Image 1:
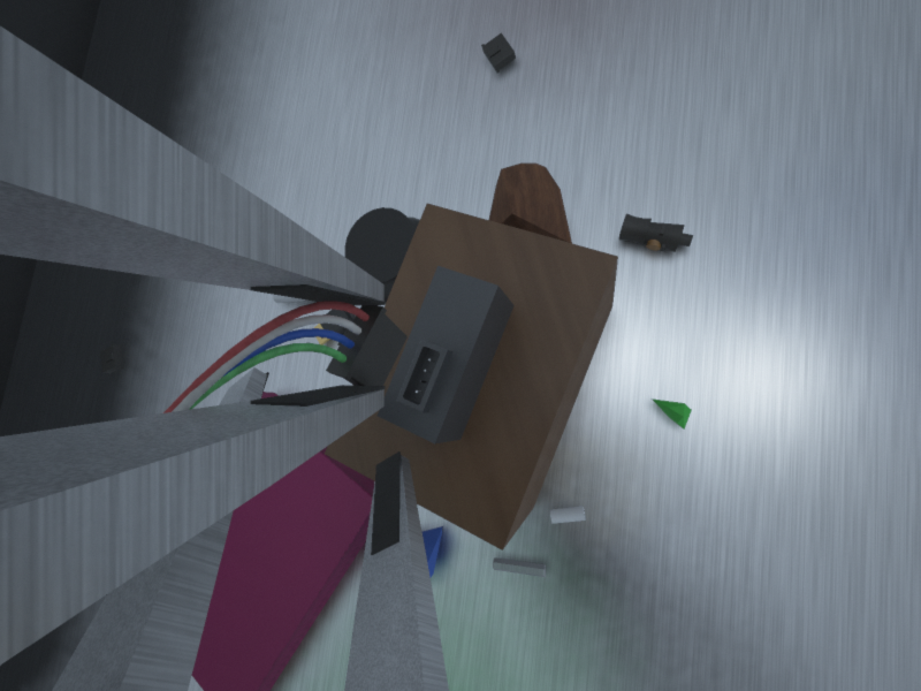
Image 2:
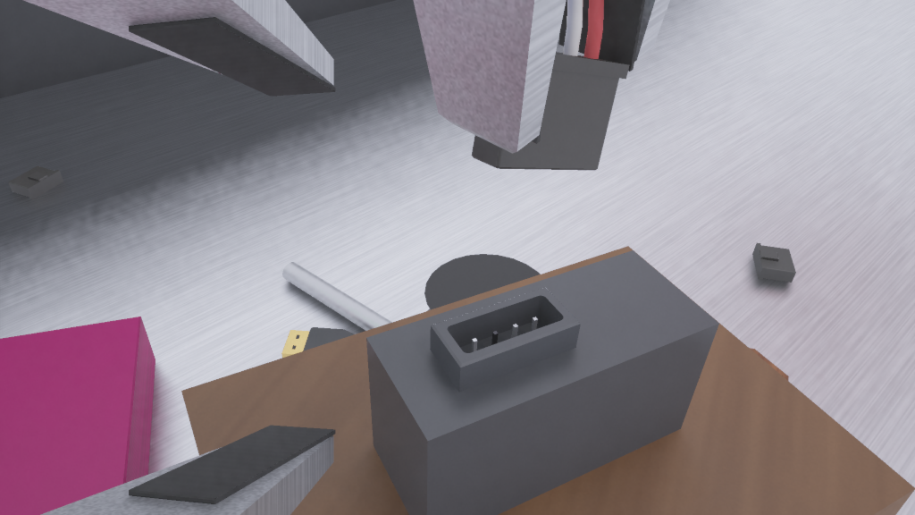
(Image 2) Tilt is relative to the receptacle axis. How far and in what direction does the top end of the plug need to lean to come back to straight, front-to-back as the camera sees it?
19° toward the camera
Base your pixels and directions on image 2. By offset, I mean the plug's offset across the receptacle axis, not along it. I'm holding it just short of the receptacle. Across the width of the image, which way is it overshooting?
To the right.
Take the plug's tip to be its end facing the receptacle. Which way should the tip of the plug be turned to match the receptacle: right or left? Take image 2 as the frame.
Right
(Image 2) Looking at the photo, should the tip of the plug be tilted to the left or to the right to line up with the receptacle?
To the right.
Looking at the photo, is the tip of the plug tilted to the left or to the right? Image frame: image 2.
To the left.
